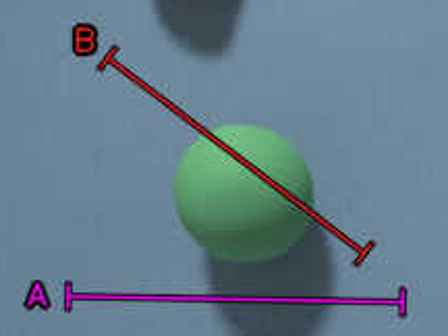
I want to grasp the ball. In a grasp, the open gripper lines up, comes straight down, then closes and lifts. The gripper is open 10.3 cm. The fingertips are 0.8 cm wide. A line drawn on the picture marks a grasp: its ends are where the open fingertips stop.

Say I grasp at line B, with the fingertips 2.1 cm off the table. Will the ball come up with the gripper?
Yes.
